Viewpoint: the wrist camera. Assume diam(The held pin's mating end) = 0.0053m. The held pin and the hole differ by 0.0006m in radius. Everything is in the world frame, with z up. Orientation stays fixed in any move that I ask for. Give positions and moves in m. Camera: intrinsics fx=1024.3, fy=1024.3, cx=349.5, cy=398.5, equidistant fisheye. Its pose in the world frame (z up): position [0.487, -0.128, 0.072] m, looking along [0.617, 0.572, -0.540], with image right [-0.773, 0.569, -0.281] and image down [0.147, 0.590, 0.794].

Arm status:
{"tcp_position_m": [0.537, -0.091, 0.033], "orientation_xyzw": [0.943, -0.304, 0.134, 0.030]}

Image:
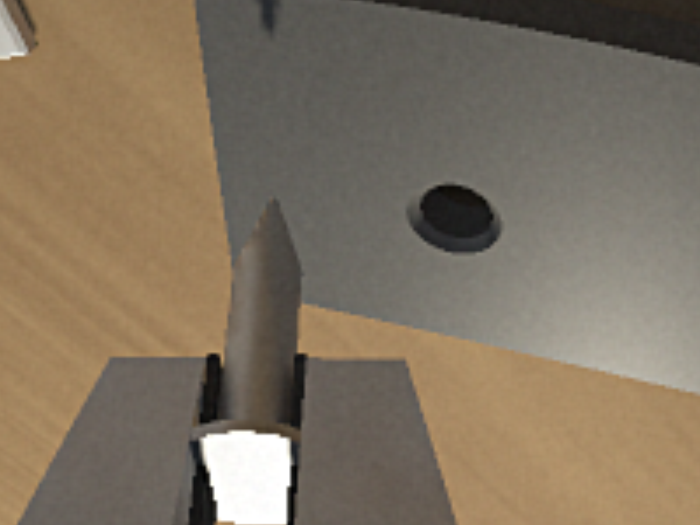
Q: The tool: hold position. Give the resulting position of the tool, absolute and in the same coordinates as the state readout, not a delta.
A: [0.537, -0.091, 0.033]
